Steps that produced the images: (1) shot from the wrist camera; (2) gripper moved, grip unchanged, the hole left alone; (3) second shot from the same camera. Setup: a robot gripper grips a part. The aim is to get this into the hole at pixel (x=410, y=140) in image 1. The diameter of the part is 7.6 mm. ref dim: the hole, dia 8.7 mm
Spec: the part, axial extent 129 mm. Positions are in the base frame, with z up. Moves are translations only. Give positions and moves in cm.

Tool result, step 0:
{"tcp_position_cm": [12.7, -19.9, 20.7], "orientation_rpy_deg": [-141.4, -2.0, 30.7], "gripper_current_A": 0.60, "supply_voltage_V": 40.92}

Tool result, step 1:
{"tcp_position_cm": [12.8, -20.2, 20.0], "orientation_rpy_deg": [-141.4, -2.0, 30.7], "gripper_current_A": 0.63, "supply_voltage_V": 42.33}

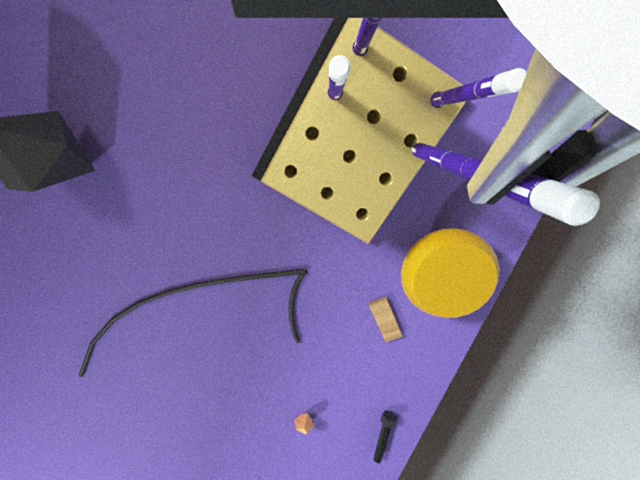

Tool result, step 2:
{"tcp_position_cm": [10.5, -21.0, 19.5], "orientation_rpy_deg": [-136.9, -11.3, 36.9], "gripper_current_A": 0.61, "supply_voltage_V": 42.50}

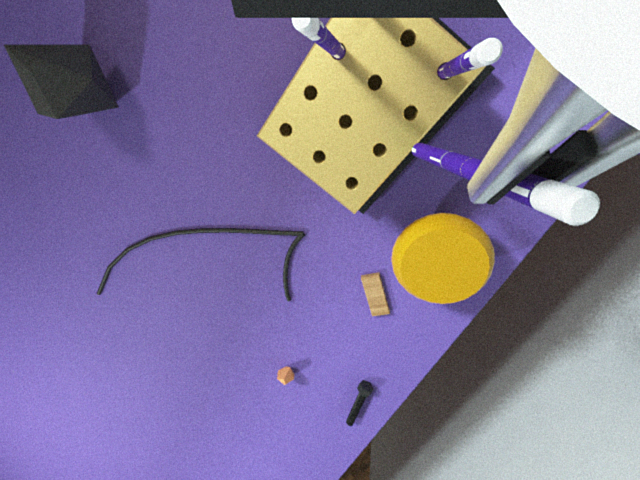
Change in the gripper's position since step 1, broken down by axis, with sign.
[-2.3, -0.8, -0.5]
